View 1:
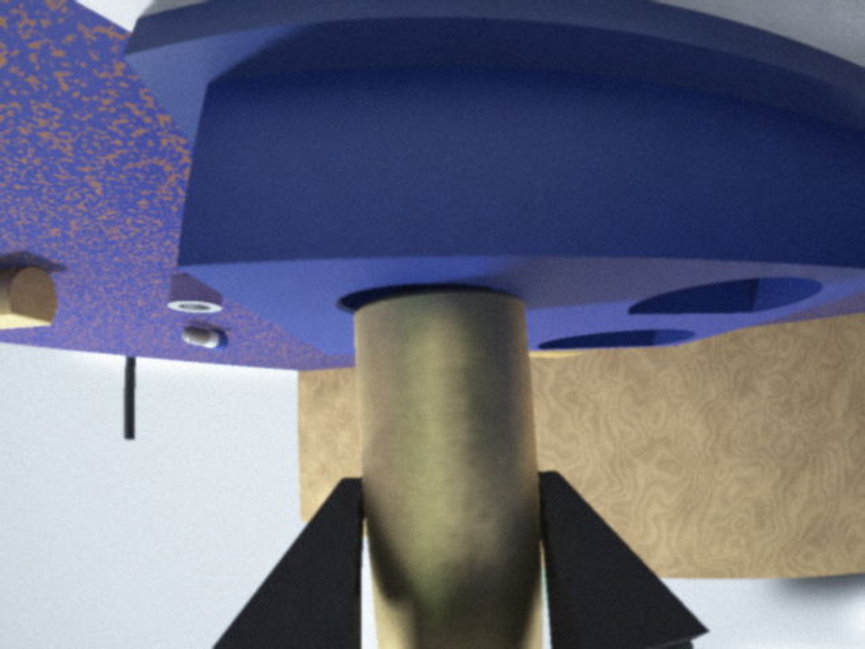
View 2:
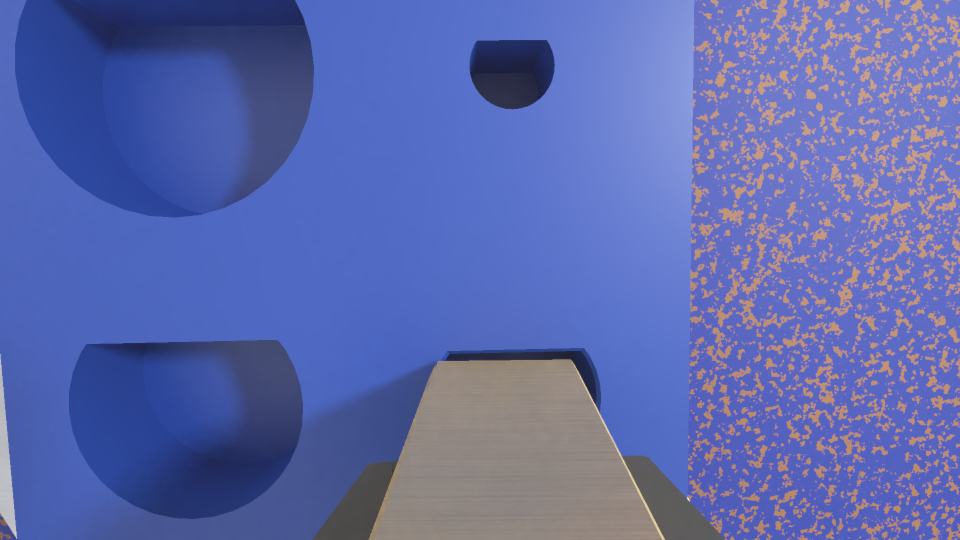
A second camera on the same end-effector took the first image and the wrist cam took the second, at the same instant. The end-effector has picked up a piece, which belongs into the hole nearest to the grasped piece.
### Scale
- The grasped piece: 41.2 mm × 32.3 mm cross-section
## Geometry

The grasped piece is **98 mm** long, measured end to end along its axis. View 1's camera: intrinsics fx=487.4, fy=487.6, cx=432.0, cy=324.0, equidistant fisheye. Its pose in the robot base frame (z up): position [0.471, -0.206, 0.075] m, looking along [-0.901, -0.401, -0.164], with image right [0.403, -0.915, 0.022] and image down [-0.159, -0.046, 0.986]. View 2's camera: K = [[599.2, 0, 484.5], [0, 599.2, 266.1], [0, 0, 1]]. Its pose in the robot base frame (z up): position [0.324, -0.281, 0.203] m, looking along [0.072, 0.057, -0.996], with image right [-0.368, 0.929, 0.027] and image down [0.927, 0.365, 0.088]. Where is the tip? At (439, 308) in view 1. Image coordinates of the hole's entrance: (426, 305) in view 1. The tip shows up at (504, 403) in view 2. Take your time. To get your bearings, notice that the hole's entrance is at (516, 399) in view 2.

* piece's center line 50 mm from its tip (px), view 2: (510, 497)
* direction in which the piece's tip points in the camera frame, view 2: [0.01, -0.10, 0.99]
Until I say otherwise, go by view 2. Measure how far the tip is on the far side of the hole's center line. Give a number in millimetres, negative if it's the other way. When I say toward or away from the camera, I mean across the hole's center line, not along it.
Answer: 0.0
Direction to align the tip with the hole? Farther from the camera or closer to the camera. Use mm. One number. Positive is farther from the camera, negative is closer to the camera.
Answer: 0.0
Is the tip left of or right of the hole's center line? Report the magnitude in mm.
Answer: left, 3.1 mm
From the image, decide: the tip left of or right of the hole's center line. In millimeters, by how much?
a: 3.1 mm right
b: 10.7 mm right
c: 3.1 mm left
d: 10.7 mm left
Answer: c
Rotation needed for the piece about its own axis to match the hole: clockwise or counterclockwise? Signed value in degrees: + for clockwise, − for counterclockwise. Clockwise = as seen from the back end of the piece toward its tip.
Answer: 0
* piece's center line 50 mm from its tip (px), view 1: (452, 516)
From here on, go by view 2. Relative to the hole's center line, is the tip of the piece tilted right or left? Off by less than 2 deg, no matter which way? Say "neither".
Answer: right
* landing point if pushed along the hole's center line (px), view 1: (439, 304)
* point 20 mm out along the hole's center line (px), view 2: (523, 427)
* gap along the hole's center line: 1.0 mm
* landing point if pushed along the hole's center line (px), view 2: (504, 402)
